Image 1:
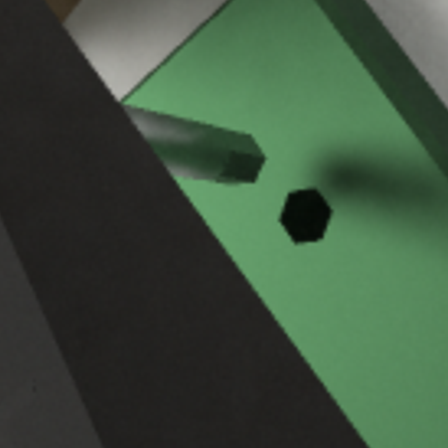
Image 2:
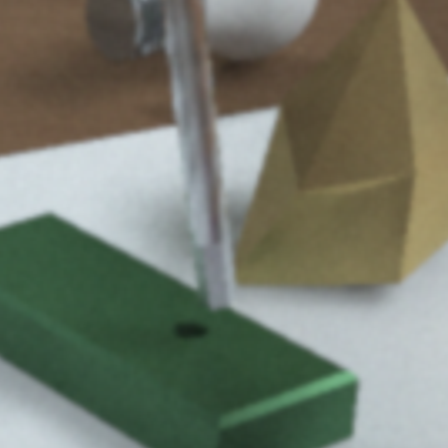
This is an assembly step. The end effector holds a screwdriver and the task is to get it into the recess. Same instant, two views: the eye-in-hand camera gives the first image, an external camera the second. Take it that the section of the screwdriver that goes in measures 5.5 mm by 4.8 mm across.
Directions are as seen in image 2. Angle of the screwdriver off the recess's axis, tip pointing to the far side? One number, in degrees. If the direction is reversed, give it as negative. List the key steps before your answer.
If it were straight, the screwdriver would be seen about 65° from end-on
It's seen about 68° from end-on
Its rear end leans 68 - 65 = 3° to the far side, so its tip points to the near side
Final answer: -3
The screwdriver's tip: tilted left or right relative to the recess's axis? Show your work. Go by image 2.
Tip at [218, 304]
30 mm back along its center line: [193, 99]
If it were straight, that would be at [233, 100]
The difference has a component of 39.4 px left
At about 7.37 px/mm, that's 39.4 / 7.37 = 5.3 mm
Its rear end leans asin(5.3 / 30) = 10° that way, so its tip points right
Final answer: Right
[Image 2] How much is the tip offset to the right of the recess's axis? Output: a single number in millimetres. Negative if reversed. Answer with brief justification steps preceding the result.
Tip at [218, 304], recess at [189, 330]
Gap along the axis ≈ 6.4 mm
Pushed straight in, it lands at [215, 345]
Its miss has a component of 26.5 px right
Scale that way ≈ 6.86 px/mm
Offset = 26.5 / 6.86 = 3.9 mm
Final answer: 3.9
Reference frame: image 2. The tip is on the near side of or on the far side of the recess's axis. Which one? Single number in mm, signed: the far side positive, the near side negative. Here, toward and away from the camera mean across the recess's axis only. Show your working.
Image 2: tip at [218, 304], recess at [189, 330]
Image 1: tip at [241, 160], recess at [305, 215]
Let g be the gap along the axis, d the offset away from image 2's camera, and s the offset to the right in image 2
s ≈ 3.9 mm
In image 2 it looks 3.9 mm out along the axis: 0.9 g + 0.43 d = 3.9
In image 1 it looks -3.9 mm across the axis (down is positive): 0.99 d + 0.14 s = -3.9
Solving: g = 6.5 mm, d = -4.5 mm
Final answer: -4.5
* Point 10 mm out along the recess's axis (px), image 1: [252, 202]
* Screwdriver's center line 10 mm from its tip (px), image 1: [202, 151]
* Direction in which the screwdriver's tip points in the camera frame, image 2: [0.18, 0.84, 0.52]
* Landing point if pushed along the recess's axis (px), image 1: [274, 169]
